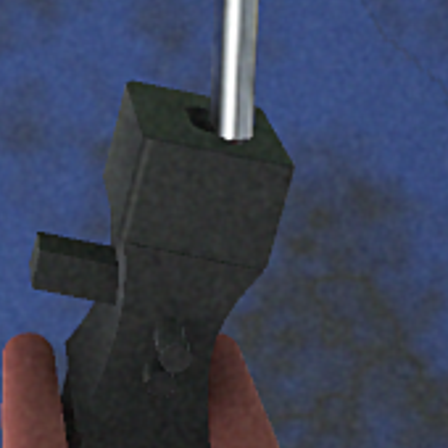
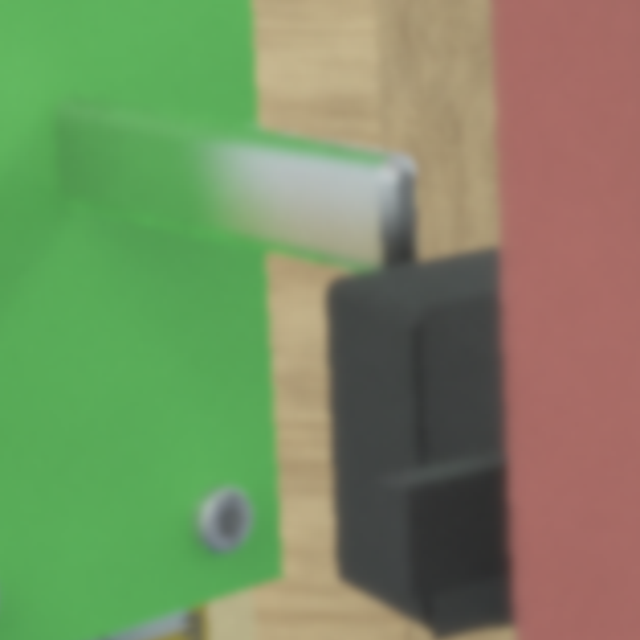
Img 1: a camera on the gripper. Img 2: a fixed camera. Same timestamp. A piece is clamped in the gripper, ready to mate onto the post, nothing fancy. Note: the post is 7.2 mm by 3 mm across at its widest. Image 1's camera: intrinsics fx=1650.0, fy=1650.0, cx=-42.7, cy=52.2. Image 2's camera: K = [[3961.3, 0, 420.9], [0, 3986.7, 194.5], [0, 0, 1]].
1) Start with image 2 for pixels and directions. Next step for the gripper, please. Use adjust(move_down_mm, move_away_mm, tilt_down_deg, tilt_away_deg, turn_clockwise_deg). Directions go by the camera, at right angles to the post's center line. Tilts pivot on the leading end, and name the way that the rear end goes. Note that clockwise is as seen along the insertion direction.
adjust(-10.1, -3.6, -6, 11, 0)
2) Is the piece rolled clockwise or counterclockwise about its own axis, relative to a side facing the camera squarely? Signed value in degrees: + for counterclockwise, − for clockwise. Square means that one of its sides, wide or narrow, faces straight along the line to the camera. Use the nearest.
32
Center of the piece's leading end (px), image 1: [207, 119]
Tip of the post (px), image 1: [230, 135]
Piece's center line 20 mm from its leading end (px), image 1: [154, 318]
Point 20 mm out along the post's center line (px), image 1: [221, 355]
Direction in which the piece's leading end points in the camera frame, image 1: [0.21, -0.94, -0.25]
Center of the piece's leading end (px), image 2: [432, 411]
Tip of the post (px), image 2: [407, 219]
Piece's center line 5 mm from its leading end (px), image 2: [478, 433]
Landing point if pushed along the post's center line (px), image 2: [411, 405]
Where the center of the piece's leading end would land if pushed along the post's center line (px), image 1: [207, 101]
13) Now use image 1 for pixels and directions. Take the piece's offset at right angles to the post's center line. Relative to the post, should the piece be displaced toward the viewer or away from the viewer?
Toward the viewer
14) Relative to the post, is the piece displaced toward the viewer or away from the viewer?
Away from the viewer
